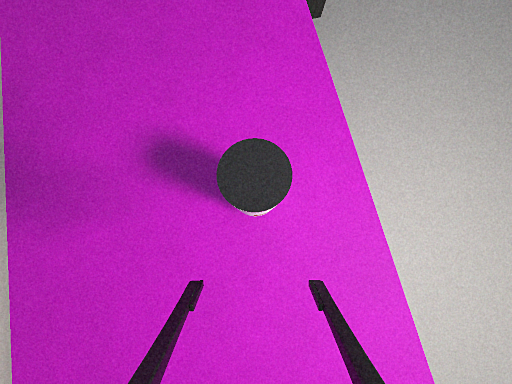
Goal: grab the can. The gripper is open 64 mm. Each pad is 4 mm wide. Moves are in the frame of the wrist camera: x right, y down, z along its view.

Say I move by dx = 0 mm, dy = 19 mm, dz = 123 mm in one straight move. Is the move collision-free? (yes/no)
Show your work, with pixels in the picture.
Path of the gripper's tip: (256, 282) to (256, 251)
Height above the table: 159 mm to 34 mm
Nothing is in the way.
Answer: yes

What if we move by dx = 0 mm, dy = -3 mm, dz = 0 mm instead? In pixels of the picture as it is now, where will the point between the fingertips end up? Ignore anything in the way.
(256, 277)

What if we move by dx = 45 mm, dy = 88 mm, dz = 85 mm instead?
(298, 327)

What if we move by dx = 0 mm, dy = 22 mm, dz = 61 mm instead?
(256, 275)

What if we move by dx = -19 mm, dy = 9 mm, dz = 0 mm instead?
(225, 297)
